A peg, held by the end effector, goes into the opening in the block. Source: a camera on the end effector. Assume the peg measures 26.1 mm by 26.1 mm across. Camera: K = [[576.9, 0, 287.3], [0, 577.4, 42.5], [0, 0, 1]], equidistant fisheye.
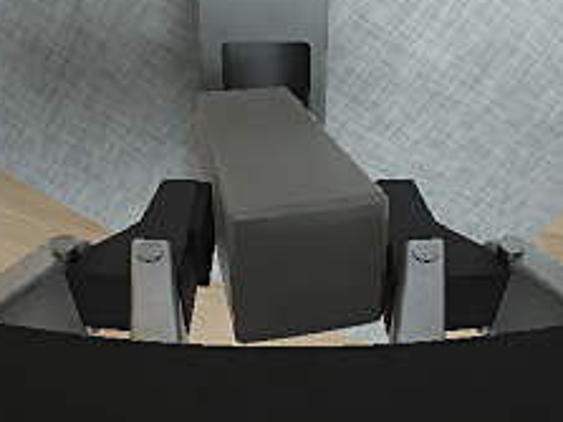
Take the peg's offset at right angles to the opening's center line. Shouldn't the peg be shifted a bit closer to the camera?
Yes

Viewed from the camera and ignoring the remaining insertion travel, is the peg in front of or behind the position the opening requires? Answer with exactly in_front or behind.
behind

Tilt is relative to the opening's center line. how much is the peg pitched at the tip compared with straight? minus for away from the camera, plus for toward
-16°

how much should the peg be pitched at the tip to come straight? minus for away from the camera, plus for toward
+16°

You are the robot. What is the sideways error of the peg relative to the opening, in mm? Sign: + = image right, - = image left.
-5.0 mm

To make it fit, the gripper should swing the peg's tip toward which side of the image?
Right
